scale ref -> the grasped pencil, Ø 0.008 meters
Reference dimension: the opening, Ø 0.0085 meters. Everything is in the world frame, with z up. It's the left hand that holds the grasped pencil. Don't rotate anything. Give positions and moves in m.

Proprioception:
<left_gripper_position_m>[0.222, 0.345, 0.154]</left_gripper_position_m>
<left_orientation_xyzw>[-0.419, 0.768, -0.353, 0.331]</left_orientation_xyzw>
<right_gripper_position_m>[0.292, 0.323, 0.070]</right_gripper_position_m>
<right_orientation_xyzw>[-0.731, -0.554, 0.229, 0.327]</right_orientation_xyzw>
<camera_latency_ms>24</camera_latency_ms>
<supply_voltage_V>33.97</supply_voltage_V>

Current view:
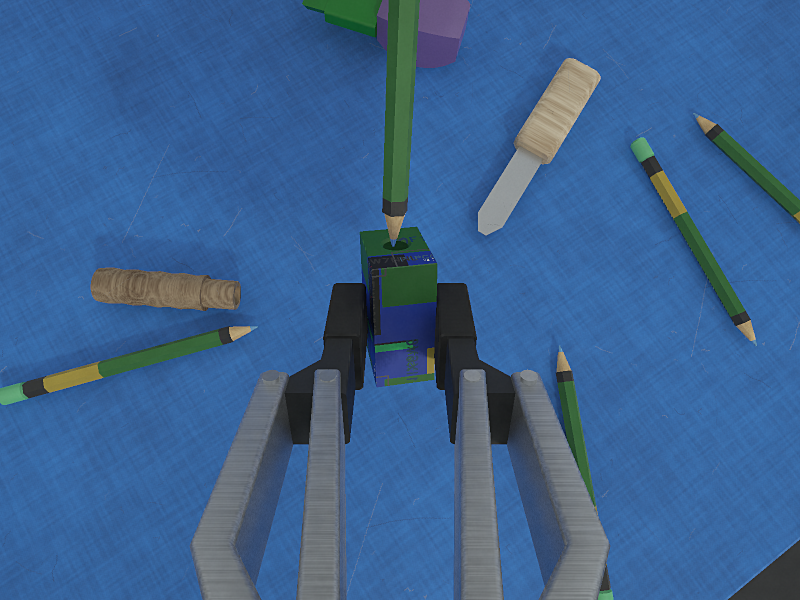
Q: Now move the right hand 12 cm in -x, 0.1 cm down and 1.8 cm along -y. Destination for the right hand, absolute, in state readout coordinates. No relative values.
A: [0.172, 0.305, 0.069]
